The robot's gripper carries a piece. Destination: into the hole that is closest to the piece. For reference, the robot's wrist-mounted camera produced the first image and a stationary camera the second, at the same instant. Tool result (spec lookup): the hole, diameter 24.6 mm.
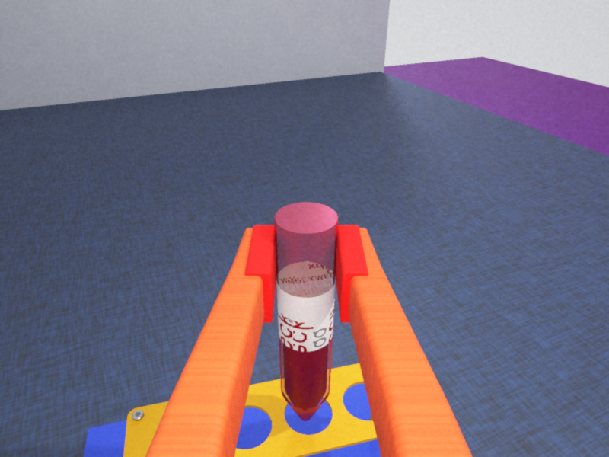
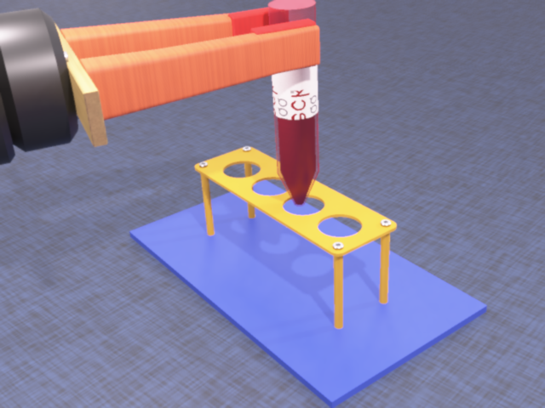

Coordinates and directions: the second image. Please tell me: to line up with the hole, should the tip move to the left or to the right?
right
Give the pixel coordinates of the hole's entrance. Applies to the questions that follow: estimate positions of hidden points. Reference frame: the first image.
(308, 412)
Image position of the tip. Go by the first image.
(305, 416)
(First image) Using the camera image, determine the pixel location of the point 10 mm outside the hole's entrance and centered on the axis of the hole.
(308, 399)
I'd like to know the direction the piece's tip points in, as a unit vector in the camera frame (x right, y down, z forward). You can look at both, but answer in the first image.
[0.00, 0.86, 0.51]
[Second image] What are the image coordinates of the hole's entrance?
(303, 204)
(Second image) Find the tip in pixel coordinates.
(299, 204)
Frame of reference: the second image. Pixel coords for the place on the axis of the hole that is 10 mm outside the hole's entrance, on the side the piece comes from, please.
(303, 189)
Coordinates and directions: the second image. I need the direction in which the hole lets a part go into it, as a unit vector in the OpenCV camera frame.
[0.05, 0.87, 0.49]
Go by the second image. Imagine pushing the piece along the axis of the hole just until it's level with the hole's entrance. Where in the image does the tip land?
(299, 204)
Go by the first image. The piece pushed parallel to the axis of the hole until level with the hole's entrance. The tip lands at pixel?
(305, 416)
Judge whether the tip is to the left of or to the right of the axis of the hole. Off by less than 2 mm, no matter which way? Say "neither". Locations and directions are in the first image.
neither
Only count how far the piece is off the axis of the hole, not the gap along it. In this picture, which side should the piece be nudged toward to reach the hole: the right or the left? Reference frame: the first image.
It should be nudged toward the right.
